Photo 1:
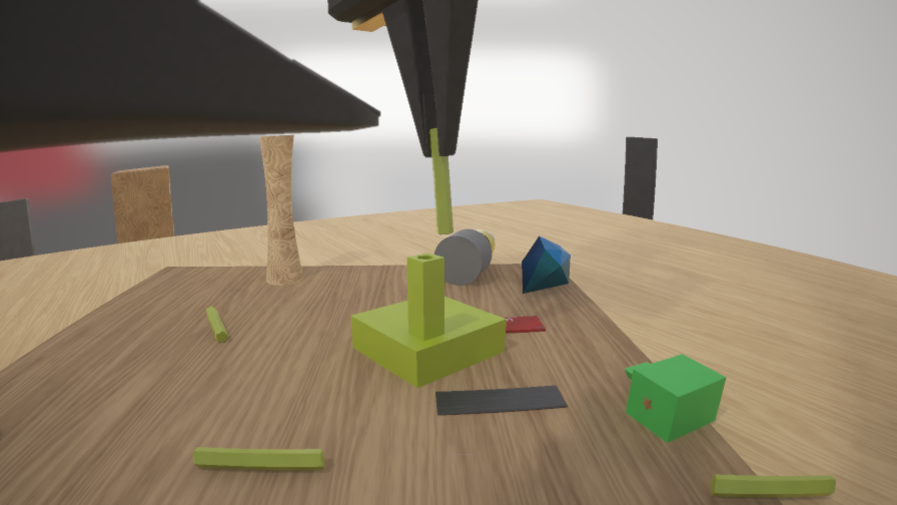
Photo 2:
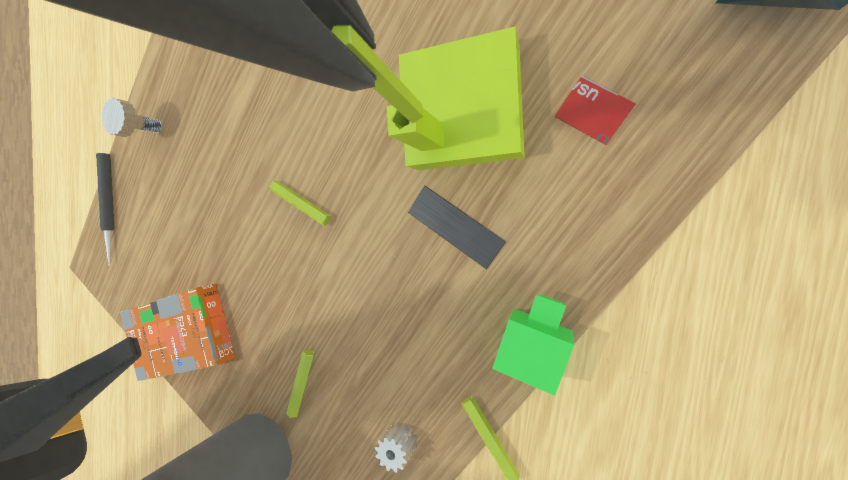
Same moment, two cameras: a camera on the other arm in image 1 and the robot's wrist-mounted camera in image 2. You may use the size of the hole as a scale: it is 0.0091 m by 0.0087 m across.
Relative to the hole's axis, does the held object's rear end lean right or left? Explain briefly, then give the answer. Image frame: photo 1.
Tip at [445, 233]
30 mm back along its center line: [440, 176]
If it were straight, that would be at [445, 176]
The difference has a component of 4.1 px left
At about 1.95 px/mm, that's 4.1 / 1.95 = 2.1 mm
Its rear end leans asin(2.1 / 30) = 4° that way, so its tip points right
=> Left
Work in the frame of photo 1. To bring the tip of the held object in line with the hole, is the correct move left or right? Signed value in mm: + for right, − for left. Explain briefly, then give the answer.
Tip at [445, 233], hole at [425, 257]
Gap along the axis ≈ 11.2 mm
Pushed straight in, it lands at [445, 254]
Its miss has a component of 19.6 px right
Scale that way ≈ 1.92 px/mm
Offset = 19.6 / 1.92 = 10.2 mm
=> -10.2
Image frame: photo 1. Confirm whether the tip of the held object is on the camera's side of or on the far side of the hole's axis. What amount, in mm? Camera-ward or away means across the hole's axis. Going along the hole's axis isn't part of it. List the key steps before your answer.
Photo 1: tip at [445, 233], hole at [425, 257]
Photo 2: tip at [415, 113], hole at [401, 118]
Let g be the gap along the axis, d the offset away from photo 1's camera, and s the offset to the right in photo 1
s ≈ 10.2 mm
In photo 1 it looks 12.1 mm out along the axis: 0.97 g + 0.25 d - 0.01 s = 12.1
In photo 2 it looks -4.9 mm across the axis (down is positive): -1.0 d + 0.06 s = -4.9
Solving: g = 11.2 mm, d = 5.5 mm
=> Far side, 5.5 mm
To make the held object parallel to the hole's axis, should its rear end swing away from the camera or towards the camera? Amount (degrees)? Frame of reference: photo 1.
Towards, 5°
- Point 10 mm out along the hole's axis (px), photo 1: [425, 238]
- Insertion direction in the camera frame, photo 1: [0.00, 0.97, 0.24]
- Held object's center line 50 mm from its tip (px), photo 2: [347, 47]
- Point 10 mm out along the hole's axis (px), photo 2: [391, 112]
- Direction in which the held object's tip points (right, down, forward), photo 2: [0.35, 0.04, 0.94]
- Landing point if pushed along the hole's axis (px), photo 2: [424, 119]
